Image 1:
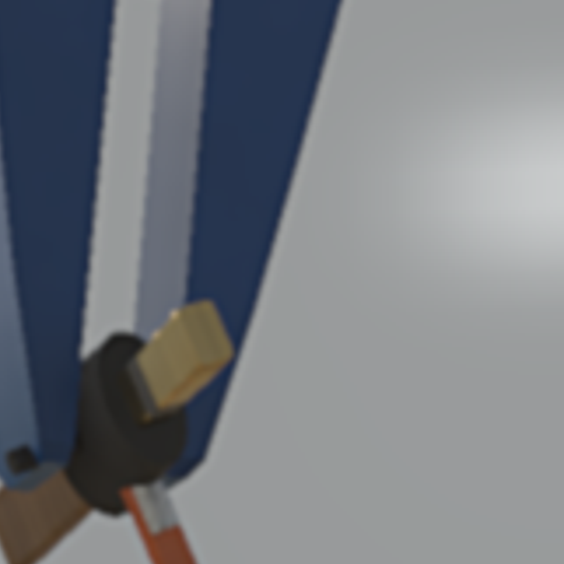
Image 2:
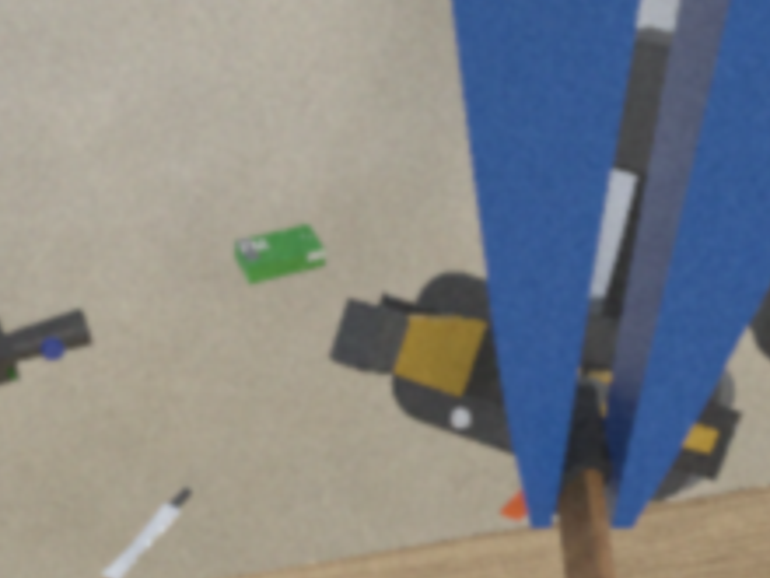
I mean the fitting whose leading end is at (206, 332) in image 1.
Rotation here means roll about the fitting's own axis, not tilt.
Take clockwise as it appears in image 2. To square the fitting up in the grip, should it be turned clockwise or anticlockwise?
anticlockwise

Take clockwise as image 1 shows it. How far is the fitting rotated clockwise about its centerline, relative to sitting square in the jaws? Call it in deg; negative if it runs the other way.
-26.8

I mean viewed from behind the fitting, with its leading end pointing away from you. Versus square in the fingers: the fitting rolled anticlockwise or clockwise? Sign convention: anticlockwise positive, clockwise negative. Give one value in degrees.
-26.8

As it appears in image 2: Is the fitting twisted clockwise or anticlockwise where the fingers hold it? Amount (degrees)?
clockwise, 26.8°
